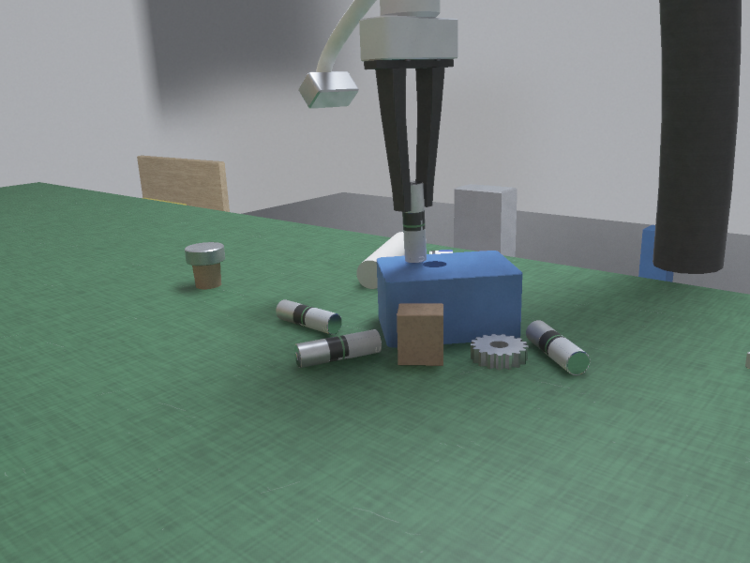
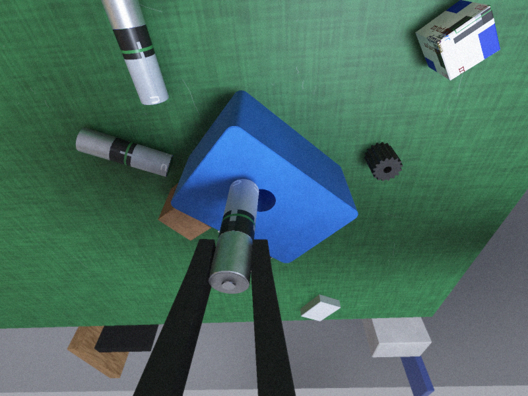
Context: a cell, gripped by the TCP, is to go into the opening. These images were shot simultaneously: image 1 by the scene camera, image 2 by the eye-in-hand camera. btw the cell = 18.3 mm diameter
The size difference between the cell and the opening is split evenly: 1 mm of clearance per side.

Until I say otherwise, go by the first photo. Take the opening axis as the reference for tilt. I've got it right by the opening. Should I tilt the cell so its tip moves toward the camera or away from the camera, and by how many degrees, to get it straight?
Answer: Tip toward the camera, 1.6°
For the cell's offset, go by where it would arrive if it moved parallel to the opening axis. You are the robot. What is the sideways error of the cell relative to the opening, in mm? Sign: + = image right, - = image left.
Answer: -16 mm
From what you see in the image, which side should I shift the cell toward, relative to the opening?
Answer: The right
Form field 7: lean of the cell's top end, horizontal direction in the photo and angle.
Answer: Left, 1.9°
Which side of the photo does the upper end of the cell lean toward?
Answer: The left.
